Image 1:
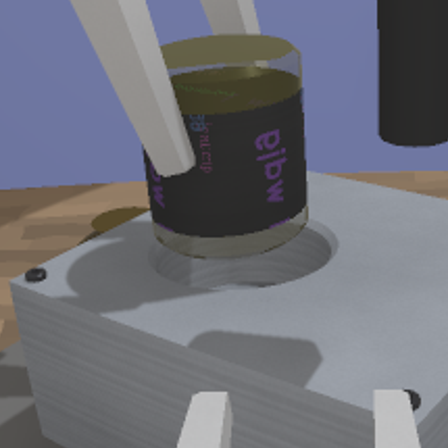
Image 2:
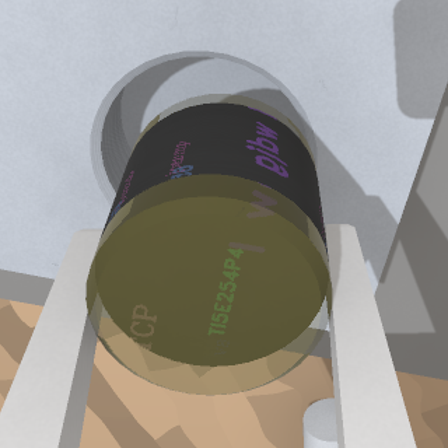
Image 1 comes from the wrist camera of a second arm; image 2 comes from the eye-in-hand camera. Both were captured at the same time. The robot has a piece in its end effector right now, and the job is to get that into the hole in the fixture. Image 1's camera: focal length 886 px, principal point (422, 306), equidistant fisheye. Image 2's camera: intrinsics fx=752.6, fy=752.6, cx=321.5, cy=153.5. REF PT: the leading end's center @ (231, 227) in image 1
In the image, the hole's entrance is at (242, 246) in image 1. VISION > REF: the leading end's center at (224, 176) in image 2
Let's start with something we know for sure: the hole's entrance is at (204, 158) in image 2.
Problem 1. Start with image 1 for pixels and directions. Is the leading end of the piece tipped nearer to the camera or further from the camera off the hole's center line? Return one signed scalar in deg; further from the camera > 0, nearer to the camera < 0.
2
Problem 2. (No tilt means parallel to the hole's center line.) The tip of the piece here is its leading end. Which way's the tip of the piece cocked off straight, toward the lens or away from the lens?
Away
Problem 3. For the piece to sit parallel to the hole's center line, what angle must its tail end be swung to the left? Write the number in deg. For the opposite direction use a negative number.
-1
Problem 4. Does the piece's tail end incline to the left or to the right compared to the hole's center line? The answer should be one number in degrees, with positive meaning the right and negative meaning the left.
-1
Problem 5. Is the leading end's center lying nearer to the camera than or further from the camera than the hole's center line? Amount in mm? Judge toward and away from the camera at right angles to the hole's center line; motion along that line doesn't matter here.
5 mm nearer
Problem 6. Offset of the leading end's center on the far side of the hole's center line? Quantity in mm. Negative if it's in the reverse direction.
-5
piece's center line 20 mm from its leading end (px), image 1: (224, 157)
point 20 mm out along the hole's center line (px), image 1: (238, 178)
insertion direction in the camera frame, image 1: [-0.03, 0.88, 0.47]
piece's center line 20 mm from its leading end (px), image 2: (219, 222)
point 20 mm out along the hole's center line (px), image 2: (193, 201)
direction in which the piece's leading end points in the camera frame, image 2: [-0.07, -0.44, 0.89]
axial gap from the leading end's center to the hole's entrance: 8 mm
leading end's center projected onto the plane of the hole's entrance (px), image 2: (227, 160)
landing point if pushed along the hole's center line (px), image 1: (233, 253)
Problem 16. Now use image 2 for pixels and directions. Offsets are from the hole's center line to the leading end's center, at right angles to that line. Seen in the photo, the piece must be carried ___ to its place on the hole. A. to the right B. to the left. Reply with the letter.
B
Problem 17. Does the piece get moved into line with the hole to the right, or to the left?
left
